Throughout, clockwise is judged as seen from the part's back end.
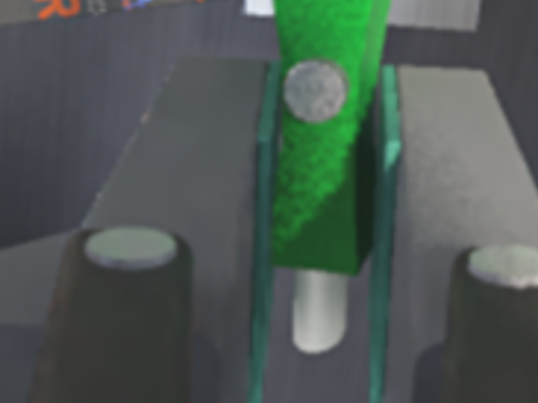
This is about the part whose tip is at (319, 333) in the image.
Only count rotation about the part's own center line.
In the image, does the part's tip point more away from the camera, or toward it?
Away
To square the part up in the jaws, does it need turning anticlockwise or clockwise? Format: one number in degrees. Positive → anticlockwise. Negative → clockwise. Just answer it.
11
